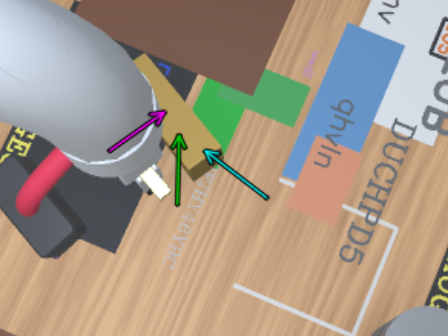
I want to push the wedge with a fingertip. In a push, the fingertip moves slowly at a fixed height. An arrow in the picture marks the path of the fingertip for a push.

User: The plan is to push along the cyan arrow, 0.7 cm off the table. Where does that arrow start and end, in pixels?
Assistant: From [266, 197] to [205, 151]

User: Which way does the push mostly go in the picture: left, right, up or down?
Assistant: left

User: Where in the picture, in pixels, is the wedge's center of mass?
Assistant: [178, 127]

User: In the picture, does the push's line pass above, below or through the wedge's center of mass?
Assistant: Through it

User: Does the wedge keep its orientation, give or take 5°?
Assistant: Yes
